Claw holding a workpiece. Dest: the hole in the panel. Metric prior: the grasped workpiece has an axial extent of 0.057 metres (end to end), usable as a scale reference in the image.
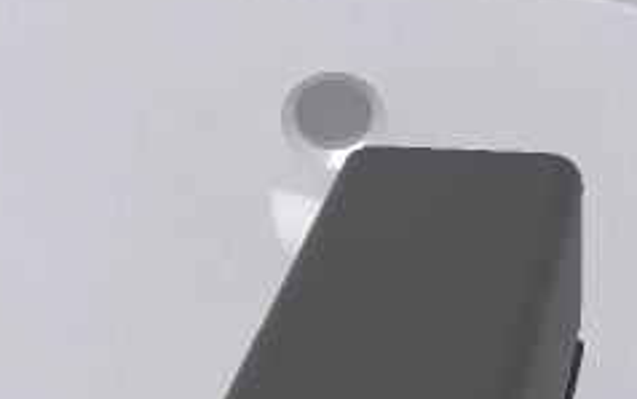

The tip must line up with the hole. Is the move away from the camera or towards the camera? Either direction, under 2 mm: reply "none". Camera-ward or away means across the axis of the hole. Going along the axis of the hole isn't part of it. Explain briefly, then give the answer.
Tip at [274, 193], hole at [334, 119]
Gap along the axis ≈ 2.8 mm
Pushed straight in, it lands at [275, 175]
Its miss has a component of 58.8 px away from the camera
Scale that way ≈ 14.55 px/mm
Offset = 58.8 / 14.55 = 4.0 mm
So: Towards
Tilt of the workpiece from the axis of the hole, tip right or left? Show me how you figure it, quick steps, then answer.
Tip at [274, 193]
10 mm back along its center line: [333, 254]
If it were straight, that would be at [267, 262]
The difference has a component of 65.2 px right
At about 17.53 px/mm, that's 65.2 / 17.53 = 3.7 mm
Its rear end leans asin(3.7 / 10) = 22° that way, so its tip points left
So: Left
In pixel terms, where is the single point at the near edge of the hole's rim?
[336, 84]
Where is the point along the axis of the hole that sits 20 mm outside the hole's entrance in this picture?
[328, 255]
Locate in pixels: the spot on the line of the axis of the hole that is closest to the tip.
[333, 136]
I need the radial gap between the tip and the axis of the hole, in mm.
5.2
